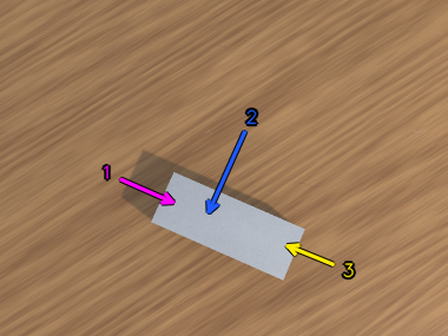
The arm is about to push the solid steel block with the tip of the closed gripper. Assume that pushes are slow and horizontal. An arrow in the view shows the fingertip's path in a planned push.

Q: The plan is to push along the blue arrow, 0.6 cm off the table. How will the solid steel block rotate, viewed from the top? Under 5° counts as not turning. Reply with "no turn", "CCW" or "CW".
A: CCW
